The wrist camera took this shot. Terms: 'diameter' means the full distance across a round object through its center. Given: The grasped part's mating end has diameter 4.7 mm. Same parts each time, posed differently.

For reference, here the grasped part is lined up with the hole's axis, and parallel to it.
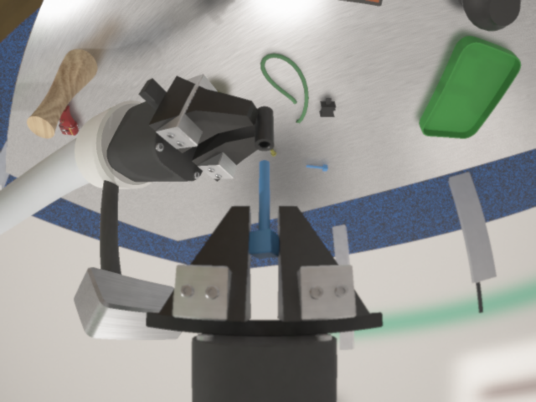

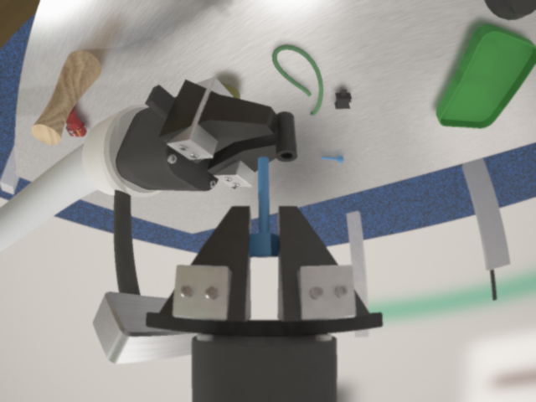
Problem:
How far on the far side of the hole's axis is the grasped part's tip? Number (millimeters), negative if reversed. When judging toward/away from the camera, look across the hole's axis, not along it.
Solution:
1.2
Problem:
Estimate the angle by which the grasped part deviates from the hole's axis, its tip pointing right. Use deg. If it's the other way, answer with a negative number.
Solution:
0
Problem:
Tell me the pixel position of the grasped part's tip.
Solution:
x=263, y=159
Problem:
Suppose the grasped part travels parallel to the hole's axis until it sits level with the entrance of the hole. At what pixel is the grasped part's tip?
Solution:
x=263, y=158

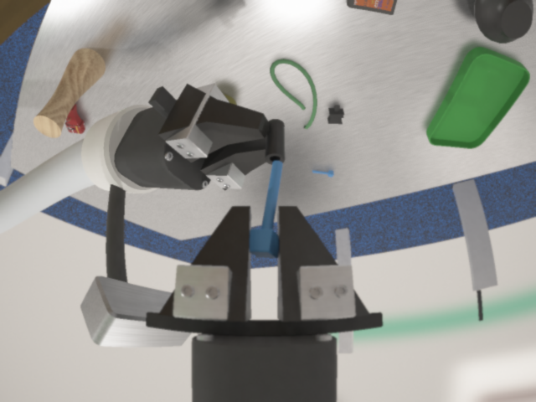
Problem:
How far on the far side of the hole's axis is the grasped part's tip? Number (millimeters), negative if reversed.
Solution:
-3.1
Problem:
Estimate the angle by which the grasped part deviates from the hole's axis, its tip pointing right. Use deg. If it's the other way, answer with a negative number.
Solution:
7
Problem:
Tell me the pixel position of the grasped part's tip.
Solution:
x=277, y=163
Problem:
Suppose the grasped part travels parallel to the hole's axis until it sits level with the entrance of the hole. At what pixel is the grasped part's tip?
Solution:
x=277, y=155

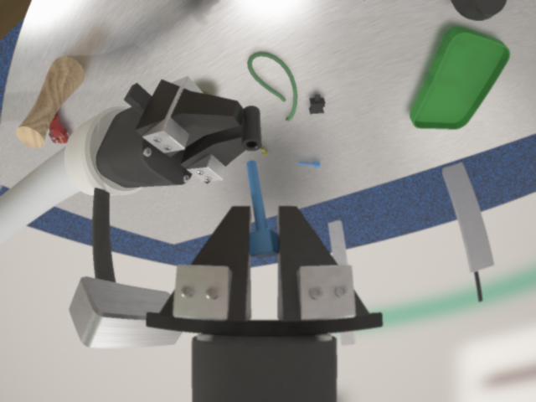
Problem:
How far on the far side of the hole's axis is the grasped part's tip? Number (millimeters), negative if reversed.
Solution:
1.1
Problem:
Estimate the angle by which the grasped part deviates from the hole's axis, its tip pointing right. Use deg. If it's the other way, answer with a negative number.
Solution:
-6
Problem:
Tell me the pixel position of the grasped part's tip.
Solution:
x=251, y=163
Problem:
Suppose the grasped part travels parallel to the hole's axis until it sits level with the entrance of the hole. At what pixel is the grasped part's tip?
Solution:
x=250, y=146

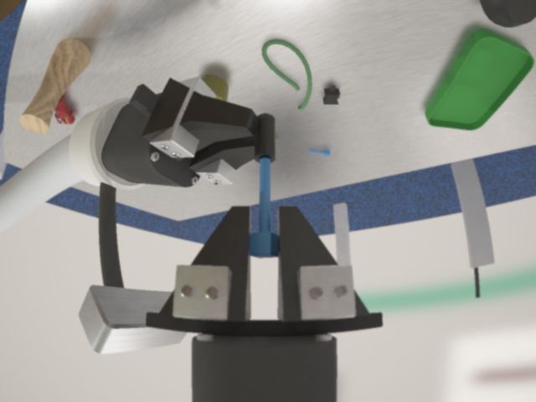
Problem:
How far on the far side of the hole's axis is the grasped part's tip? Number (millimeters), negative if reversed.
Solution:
0.1
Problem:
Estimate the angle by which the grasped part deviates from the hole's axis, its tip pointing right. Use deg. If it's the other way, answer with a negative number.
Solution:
0
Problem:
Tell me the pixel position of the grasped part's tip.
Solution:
x=265, y=160
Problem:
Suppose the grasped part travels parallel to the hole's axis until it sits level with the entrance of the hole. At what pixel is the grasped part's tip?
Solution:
x=265, y=158

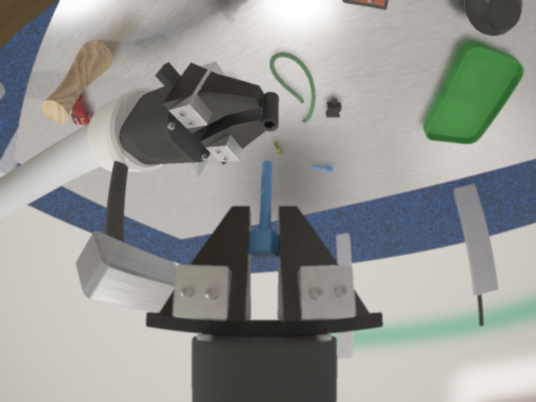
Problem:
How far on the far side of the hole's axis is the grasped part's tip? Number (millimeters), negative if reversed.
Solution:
0.0
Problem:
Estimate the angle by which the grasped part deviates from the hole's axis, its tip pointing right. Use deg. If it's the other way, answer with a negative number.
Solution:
-1
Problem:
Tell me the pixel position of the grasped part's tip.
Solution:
x=267, y=163
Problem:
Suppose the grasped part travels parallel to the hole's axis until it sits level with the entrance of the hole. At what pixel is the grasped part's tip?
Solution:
x=269, y=125

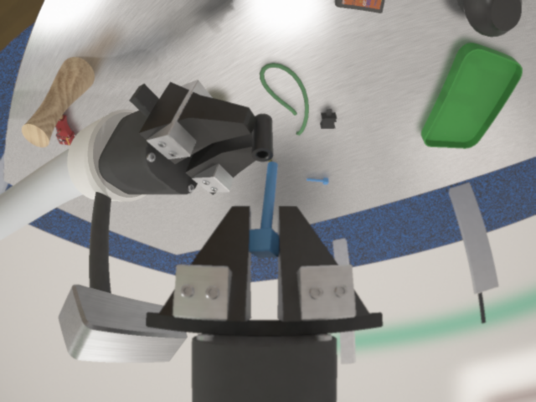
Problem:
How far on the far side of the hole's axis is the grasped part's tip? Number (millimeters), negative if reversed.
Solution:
6.5
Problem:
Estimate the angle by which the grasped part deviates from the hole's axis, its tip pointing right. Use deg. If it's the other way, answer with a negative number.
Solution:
6
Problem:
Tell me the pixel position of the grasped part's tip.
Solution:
x=272, y=164
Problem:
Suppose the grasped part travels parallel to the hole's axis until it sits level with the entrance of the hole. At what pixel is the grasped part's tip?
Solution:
x=272, y=164

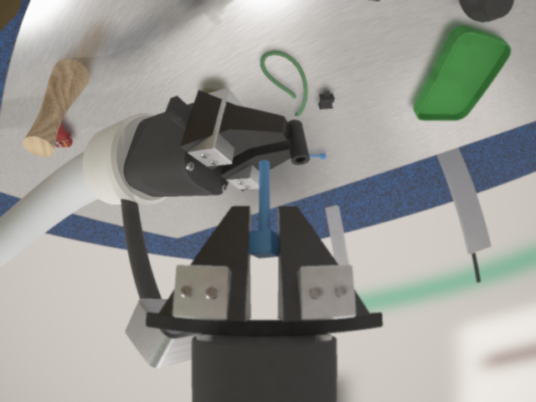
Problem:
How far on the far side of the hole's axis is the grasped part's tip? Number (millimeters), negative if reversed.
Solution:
-10.2
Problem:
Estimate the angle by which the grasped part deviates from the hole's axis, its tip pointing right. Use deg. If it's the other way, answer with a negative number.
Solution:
5
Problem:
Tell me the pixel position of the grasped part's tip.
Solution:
x=264, y=163
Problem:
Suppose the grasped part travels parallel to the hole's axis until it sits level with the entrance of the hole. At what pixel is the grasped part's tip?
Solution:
x=263, y=154
